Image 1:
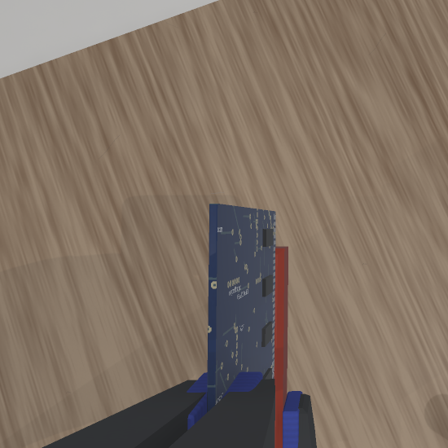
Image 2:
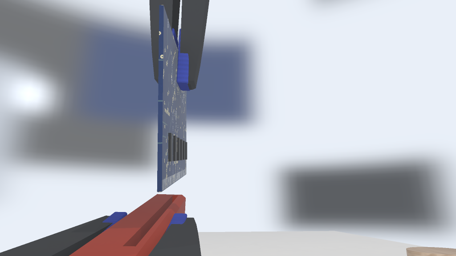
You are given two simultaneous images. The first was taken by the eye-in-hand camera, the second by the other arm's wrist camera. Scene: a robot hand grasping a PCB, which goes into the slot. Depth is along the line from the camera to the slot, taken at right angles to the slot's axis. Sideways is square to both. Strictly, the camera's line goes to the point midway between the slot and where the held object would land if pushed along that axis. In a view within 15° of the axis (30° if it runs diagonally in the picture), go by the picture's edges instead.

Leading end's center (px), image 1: (271, 357)
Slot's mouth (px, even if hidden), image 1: (265, 407)
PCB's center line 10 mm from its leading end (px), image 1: (266, 366)
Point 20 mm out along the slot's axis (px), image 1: (256, 431)
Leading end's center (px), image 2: (176, 180)
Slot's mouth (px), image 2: (161, 211)
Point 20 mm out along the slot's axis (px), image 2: (164, 163)
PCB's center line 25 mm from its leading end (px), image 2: (176, 130)
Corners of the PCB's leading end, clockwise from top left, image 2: (158, 191), (183, 174), (186, 174), (163, 191)
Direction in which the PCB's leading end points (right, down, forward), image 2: [0.01, 1.00, -0.10]
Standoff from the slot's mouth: 11 mm
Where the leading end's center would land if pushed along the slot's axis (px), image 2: (175, 203)
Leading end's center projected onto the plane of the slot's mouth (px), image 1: (276, 349)
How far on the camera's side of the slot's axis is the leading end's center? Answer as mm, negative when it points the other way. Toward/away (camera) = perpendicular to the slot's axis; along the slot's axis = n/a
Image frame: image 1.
20
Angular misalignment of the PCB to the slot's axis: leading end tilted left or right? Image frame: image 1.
Right
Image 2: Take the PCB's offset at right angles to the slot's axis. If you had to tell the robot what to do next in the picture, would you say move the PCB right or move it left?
I'd say move it left.
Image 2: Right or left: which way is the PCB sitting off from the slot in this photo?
right
